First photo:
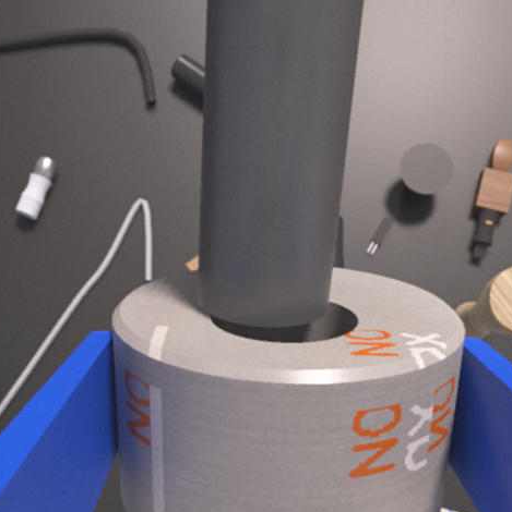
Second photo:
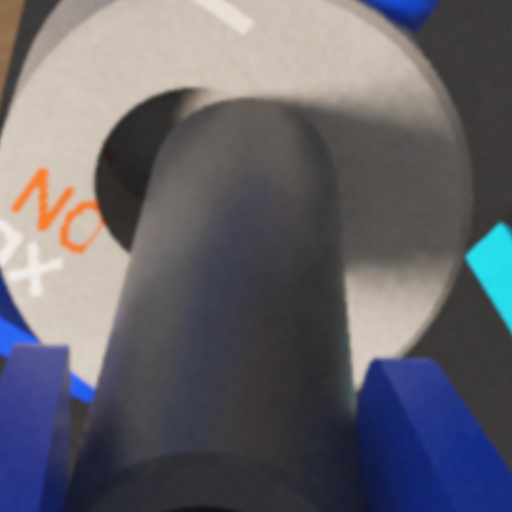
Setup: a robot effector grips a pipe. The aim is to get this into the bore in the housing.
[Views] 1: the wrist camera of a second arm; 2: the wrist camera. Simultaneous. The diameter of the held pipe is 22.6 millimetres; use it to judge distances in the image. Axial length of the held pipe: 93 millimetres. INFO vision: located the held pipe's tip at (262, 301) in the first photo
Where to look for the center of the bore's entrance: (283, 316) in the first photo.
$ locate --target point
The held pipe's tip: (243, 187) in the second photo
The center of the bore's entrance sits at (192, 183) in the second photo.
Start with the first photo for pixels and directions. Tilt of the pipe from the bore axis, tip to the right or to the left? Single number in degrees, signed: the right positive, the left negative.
-3
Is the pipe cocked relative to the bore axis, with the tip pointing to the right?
No
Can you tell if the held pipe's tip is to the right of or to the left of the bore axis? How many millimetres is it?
Left, 3.7 mm
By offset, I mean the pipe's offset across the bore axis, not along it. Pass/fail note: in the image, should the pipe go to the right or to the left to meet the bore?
To the right
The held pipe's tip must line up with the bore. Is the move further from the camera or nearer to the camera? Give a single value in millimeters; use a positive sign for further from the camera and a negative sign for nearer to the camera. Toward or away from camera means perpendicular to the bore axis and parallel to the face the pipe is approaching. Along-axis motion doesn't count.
-5.0
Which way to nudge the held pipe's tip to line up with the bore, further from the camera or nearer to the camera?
Nearer
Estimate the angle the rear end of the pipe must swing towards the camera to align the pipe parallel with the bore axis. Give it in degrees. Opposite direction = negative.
-4
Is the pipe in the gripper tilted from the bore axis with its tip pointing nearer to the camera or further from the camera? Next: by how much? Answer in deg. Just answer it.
Further, 4°
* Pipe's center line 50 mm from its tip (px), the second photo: (229, 351)
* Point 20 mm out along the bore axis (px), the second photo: (196, 238)
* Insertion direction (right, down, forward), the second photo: [0.06, -0.38, 0.92]
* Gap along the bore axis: 1.0 mm
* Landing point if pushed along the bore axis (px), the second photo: (243, 184)
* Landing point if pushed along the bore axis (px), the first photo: (262, 306)
